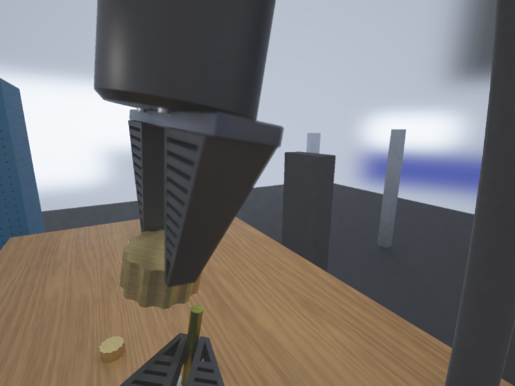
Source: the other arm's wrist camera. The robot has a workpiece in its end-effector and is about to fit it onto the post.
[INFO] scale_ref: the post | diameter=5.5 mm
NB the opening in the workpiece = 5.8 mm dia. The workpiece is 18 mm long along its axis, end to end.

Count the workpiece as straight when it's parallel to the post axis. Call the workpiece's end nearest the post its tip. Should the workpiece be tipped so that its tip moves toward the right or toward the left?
Its tip should move toward the right.

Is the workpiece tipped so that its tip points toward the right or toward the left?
Its tip points toward the left.

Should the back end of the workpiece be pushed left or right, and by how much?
Left, 3°

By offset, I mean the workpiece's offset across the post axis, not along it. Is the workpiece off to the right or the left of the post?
It's off to the left.

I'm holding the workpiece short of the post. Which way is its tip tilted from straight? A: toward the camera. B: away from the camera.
B

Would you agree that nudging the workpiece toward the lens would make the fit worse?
No

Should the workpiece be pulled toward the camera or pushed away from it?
pulled
